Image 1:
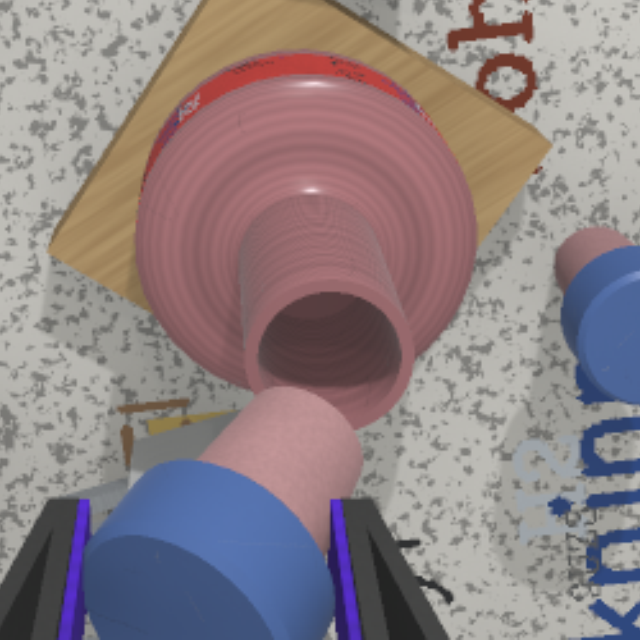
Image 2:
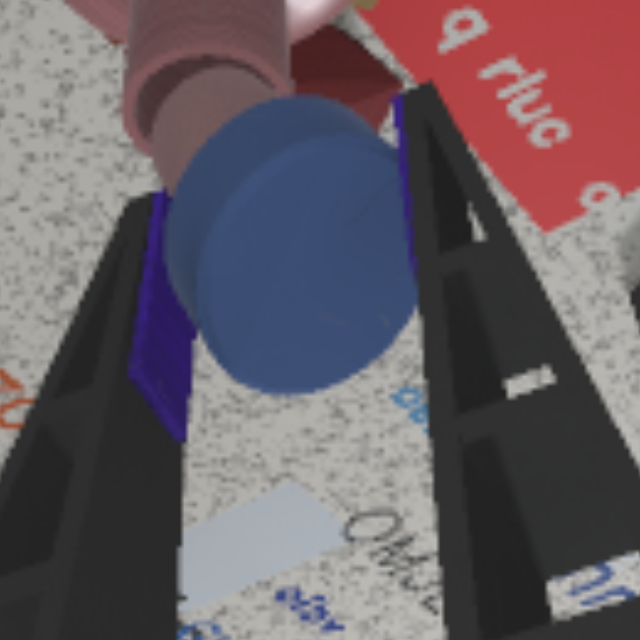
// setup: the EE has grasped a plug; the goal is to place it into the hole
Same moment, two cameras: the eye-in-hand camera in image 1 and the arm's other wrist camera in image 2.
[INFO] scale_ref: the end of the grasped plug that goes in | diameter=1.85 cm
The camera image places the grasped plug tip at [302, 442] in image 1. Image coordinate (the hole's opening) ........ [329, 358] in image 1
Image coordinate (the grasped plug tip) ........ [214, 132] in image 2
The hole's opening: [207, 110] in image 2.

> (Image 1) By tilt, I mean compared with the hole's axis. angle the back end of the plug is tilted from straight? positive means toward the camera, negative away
-4°
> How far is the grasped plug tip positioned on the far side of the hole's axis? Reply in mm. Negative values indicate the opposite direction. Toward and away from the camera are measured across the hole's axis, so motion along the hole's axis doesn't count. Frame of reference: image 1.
5.0
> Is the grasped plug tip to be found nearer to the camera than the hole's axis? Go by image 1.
No
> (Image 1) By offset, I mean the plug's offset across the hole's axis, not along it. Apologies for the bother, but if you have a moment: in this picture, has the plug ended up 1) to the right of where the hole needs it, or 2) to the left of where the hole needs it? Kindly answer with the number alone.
2
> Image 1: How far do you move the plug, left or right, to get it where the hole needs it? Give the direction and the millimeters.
5.3 mm right
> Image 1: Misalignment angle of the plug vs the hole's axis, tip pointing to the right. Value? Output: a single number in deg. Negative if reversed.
29
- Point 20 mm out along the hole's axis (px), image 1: [347, 443]
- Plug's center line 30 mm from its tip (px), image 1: [185, 622]
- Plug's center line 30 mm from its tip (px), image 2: [319, 262]
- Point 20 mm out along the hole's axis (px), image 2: [204, 243]
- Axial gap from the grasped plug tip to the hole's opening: 10.4 mm
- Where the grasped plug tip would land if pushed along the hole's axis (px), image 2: [215, 69]
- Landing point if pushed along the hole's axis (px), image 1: [296, 398]
